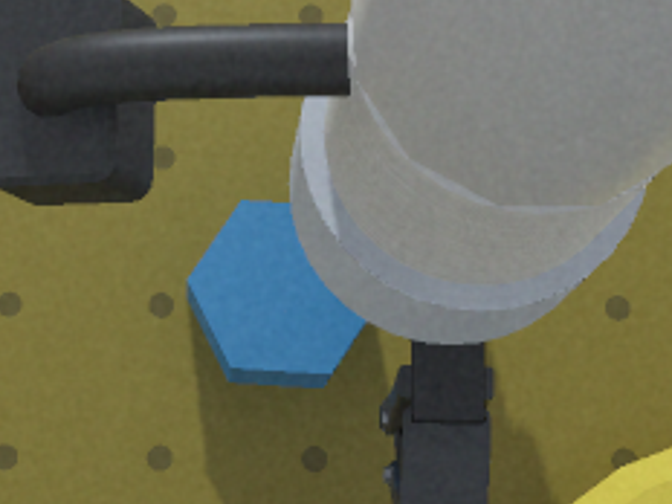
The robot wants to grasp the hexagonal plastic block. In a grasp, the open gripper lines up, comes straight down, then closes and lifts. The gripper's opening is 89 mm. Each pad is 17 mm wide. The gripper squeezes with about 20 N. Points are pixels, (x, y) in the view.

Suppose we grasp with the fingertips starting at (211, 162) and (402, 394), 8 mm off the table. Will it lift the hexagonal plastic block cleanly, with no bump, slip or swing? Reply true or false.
true
